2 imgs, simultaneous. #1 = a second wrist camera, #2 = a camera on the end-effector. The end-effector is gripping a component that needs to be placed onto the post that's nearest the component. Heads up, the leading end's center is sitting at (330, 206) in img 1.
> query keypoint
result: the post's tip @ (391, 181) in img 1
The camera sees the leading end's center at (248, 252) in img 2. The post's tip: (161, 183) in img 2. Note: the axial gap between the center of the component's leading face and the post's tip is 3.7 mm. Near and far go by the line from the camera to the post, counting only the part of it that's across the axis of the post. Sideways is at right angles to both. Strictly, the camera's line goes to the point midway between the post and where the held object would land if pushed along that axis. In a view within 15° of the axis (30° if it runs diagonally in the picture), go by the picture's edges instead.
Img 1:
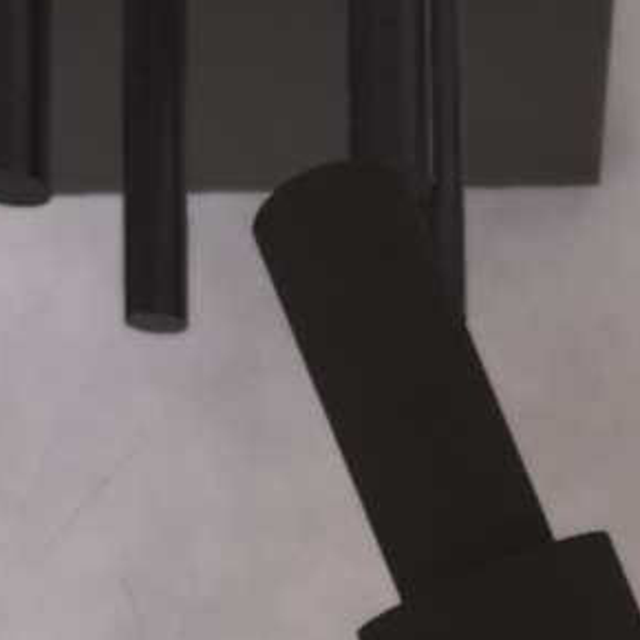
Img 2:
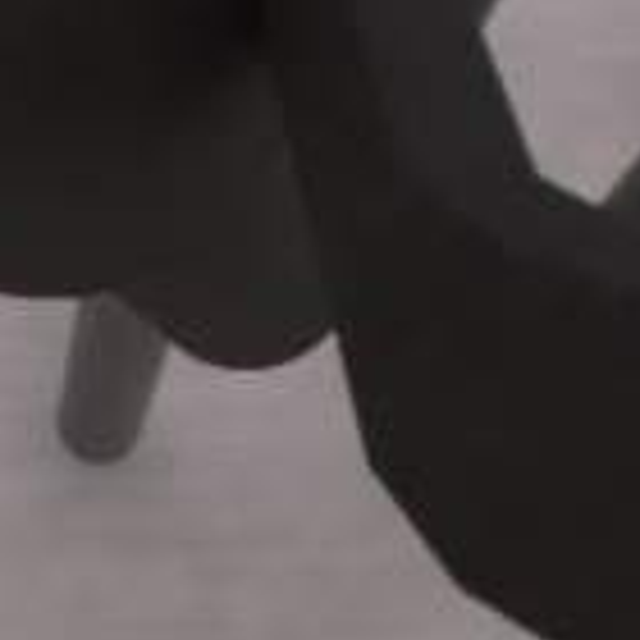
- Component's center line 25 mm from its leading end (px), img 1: (485, 588)
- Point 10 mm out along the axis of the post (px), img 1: (393, 333)
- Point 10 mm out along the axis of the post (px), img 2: (181, 105)
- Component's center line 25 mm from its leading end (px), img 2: (61, 50)
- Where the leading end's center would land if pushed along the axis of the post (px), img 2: (238, 276)
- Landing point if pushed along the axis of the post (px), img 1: (329, 147)

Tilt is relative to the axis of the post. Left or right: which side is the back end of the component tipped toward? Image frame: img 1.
Right

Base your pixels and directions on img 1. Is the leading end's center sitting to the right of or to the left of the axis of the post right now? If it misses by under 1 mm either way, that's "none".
Left

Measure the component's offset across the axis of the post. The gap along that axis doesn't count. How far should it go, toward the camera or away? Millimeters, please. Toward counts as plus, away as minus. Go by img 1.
-3.6 mm

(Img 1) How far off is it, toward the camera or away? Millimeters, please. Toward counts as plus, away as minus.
+3.6 mm

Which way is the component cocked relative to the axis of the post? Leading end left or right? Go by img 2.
Right

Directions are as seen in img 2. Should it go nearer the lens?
No
